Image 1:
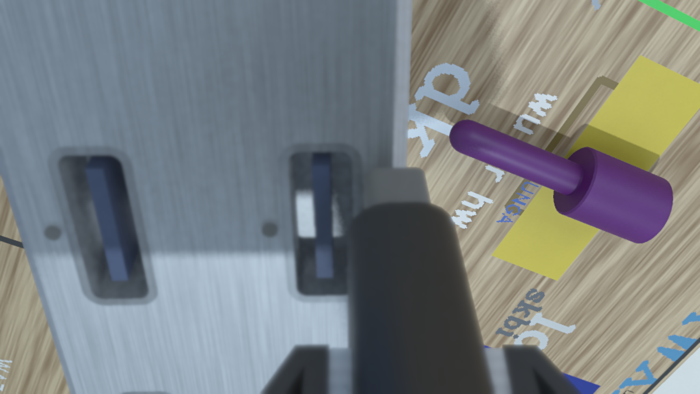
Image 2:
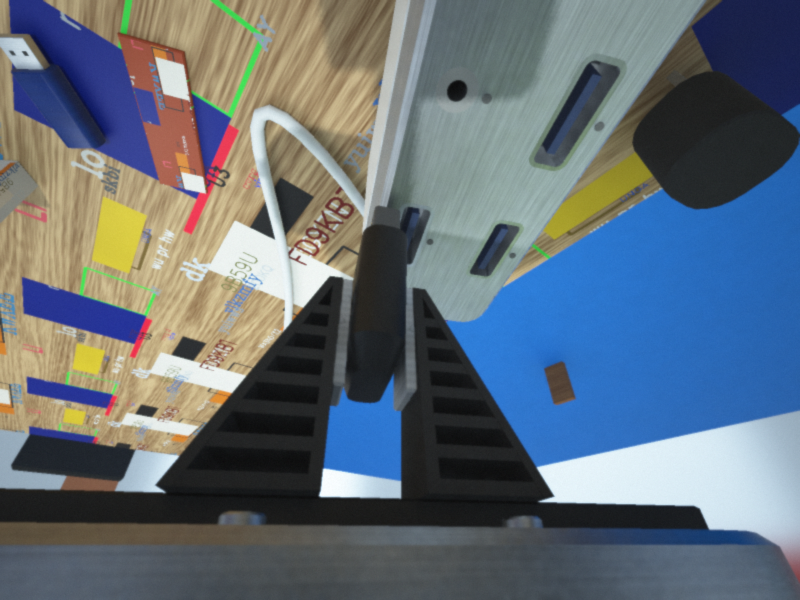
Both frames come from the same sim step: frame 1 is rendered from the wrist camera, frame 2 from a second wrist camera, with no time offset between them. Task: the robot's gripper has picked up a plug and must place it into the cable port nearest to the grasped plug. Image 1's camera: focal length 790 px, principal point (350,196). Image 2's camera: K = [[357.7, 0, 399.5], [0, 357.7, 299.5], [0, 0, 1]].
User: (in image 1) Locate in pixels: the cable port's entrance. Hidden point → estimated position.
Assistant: (322,228)

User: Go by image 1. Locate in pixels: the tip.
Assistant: (391,241)

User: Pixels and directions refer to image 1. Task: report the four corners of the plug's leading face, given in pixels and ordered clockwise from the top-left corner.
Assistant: (364,167), (425,165), (416,306), (362,308)

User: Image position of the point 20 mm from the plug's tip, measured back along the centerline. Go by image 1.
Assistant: (407,362)

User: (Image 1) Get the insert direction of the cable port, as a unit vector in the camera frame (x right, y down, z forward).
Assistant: [-0.01, -0.57, 0.82]

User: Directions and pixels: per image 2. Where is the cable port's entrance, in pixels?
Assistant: (408,238)

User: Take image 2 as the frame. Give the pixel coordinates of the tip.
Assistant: (380,236)

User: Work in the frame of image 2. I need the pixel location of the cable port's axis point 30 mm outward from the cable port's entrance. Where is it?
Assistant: (411,321)

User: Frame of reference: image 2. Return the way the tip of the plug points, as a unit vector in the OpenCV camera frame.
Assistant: [0.02, -0.79, 0.61]

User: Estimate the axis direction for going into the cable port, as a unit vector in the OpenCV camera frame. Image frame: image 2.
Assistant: [0.00, -0.79, 0.61]

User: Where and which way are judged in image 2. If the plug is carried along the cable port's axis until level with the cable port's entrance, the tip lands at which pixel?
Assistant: (380,231)

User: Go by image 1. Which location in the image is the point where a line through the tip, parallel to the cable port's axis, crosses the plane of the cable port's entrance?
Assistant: (391,230)

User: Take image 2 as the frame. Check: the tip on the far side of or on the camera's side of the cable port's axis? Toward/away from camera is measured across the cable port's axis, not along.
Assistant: camera's side

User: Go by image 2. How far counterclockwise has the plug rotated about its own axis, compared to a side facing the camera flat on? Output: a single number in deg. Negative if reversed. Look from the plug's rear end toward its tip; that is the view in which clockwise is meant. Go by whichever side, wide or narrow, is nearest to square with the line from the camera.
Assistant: -7

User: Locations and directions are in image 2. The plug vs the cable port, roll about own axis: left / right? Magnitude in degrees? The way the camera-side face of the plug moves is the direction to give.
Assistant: right, 1°
